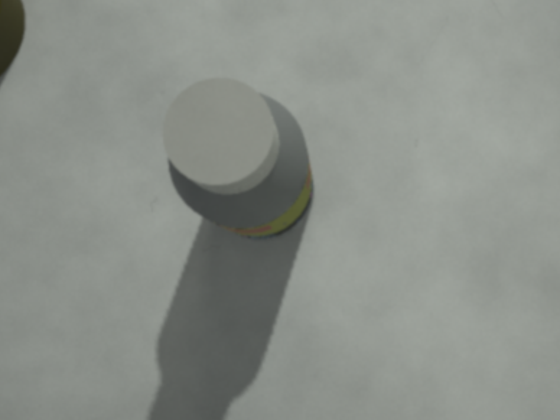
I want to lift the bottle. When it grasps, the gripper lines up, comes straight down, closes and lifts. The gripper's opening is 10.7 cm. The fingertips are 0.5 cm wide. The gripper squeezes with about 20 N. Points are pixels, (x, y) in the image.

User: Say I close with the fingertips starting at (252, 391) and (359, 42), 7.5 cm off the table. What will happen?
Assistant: The fingers miss it, and close on air.
